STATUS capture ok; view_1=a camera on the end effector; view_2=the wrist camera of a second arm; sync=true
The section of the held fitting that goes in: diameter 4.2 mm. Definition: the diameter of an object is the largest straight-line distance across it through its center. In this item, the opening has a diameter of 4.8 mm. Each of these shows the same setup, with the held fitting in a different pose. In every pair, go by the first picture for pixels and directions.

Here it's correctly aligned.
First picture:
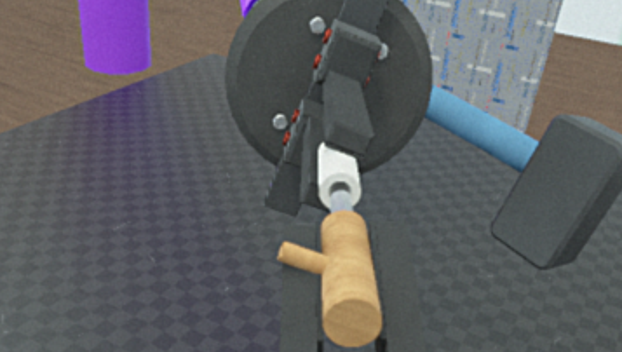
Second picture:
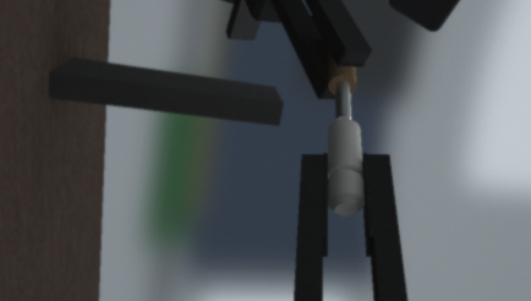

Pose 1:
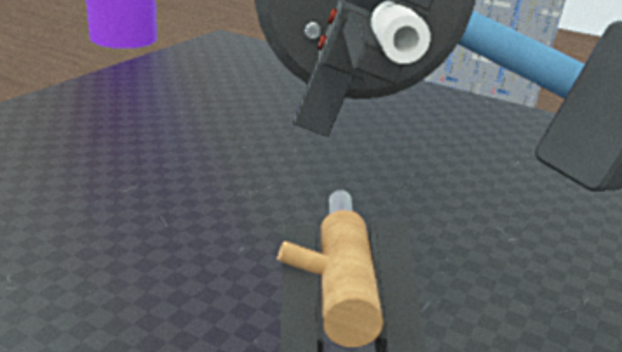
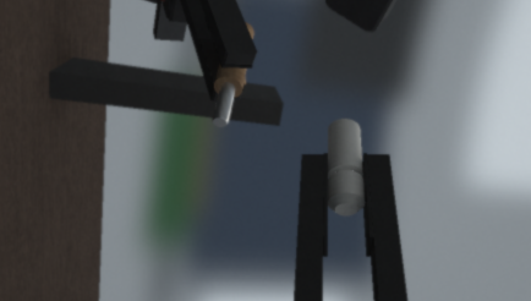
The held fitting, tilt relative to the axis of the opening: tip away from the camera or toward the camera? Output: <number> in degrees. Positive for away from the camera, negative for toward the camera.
0
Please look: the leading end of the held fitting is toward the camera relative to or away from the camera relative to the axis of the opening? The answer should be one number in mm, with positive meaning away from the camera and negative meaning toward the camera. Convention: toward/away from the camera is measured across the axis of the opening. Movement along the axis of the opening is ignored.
25.5
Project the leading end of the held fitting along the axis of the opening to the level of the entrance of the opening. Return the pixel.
[339, 195]
